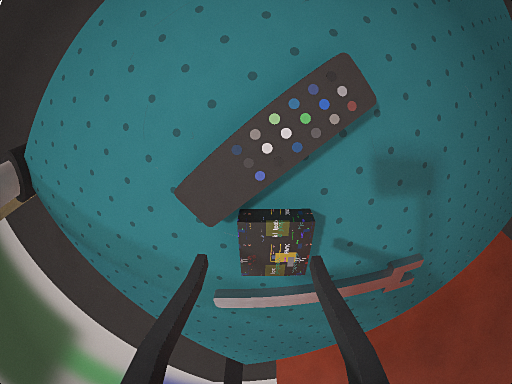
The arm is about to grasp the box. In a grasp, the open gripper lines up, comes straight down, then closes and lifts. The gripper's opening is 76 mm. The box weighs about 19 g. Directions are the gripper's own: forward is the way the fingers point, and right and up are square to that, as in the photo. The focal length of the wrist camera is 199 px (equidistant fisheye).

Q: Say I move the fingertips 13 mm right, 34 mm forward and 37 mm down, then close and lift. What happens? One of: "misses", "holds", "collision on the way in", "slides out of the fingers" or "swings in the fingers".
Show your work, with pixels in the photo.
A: Open fingertips: [233, 263] and [310, 263]
Their height above the table: 8 mm
Way in: clear.
The fingers overlap it by 12 mm from their tips.
Width at the pads: 60 mm
Once gripped, the pads press on it head-on.
Weight: about 19 g
Center of mass: [274, 244], 28 mm horizontally from the middle of where it's gripped
The pads can hold that.
Answer: holds

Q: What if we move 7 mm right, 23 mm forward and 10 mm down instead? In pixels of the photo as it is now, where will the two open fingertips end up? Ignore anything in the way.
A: [222, 249] and [310, 250]

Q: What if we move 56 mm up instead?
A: [196, 190] and [324, 192]

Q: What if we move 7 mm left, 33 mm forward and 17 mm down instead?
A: [211, 247] and [293, 249]

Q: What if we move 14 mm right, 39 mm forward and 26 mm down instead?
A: [234, 251] and [312, 251]
